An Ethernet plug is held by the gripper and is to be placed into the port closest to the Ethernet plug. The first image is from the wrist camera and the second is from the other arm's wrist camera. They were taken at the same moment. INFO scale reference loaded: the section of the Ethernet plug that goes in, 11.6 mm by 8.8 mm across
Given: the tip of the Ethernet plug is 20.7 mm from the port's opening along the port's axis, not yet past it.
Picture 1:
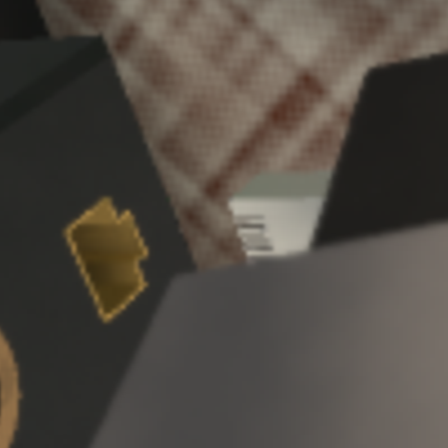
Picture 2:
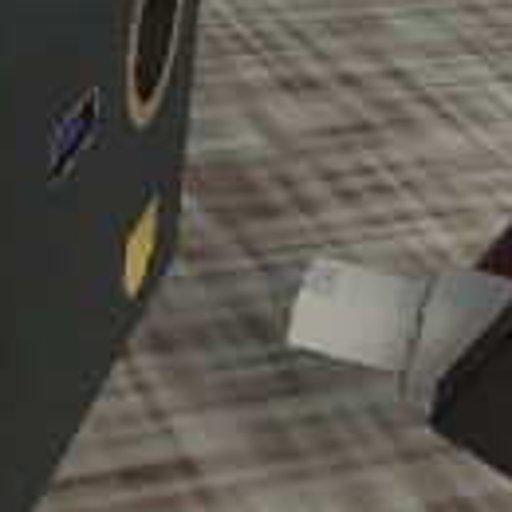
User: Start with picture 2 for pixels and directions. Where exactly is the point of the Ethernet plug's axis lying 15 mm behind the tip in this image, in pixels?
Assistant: [416, 328]
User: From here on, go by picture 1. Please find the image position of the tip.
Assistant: [256, 231]
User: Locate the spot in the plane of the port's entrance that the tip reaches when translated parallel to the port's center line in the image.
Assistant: [120, 229]
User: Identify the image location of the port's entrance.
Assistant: [106, 259]
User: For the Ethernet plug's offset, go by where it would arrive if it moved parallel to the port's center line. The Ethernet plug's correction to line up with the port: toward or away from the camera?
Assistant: Toward
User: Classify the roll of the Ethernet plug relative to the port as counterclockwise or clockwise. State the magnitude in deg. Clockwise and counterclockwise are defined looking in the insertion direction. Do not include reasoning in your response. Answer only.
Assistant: 3 degrees clockwise
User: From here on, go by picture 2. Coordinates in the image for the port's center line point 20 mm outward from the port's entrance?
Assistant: [294, 278]
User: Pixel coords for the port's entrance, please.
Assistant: [140, 246]
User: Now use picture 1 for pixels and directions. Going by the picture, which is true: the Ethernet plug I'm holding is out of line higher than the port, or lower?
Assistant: higher
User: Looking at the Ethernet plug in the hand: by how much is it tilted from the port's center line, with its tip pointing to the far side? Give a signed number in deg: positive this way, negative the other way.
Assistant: -3
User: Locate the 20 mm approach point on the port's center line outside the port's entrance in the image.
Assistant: [238, 262]
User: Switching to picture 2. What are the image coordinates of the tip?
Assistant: [299, 298]
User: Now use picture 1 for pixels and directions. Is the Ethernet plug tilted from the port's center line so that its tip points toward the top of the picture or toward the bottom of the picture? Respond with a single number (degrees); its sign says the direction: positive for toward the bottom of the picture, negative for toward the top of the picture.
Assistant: 2
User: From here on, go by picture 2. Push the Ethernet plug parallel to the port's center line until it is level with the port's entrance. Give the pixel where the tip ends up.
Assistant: [142, 264]
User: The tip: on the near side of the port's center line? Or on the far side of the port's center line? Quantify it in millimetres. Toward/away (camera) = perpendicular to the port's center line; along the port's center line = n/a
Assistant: 3.6 mm to the far side
